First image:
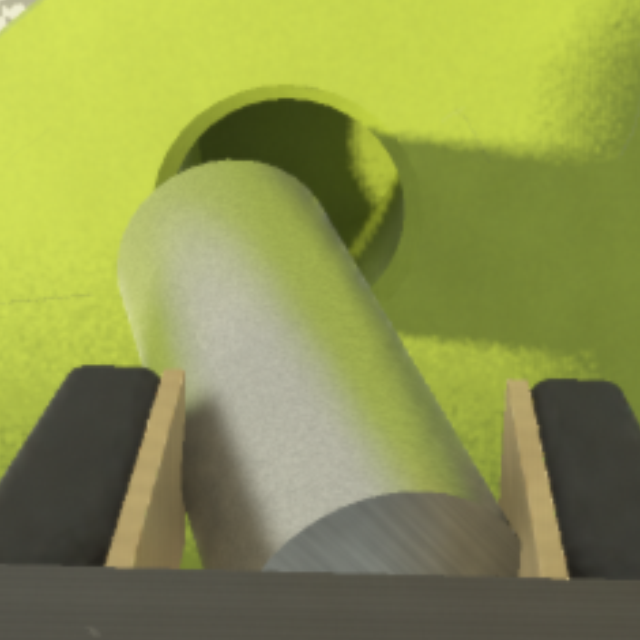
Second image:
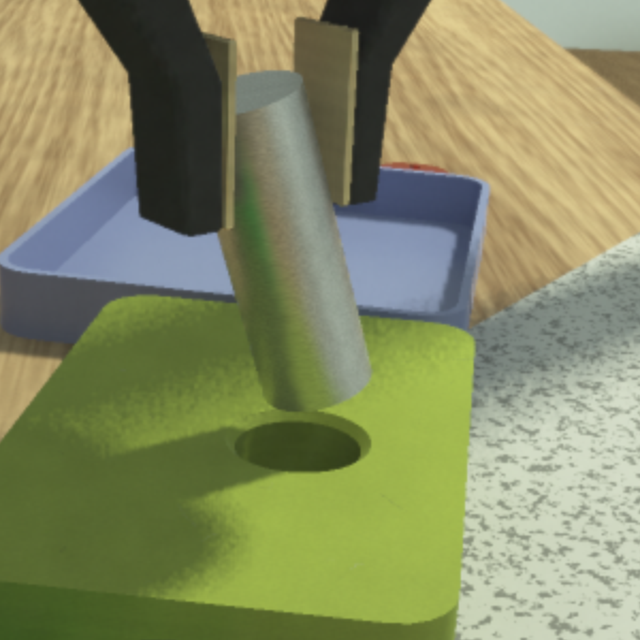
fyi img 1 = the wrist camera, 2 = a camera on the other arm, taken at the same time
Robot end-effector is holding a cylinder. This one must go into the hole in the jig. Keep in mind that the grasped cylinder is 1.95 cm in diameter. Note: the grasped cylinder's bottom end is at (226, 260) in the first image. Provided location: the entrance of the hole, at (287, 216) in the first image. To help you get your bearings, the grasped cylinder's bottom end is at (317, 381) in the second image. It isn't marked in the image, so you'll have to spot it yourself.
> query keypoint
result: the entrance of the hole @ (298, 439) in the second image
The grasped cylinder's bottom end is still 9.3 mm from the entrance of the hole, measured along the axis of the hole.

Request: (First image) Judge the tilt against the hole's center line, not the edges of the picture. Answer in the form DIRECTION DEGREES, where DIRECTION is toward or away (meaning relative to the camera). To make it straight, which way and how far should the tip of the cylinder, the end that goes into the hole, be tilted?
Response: away 3
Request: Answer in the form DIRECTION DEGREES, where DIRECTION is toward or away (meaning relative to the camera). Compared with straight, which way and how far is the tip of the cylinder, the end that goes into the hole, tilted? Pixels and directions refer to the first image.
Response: toward 3
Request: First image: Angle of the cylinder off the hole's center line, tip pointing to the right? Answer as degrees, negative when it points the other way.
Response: -17
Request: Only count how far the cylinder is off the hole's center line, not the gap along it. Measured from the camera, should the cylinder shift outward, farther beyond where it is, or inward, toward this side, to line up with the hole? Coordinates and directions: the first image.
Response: Inward
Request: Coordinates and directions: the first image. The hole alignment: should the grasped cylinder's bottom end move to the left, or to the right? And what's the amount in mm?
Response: Right, 4.6 mm
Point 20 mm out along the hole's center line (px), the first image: (275, 291)
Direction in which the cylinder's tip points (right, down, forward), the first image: [-0.29, -0.37, 0.88]
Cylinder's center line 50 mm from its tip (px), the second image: (245, 108)
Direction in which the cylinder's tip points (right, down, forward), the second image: [0.20, 0.82, 0.54]
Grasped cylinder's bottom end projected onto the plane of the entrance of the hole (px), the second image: (314, 429)
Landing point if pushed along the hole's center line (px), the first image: (235, 227)
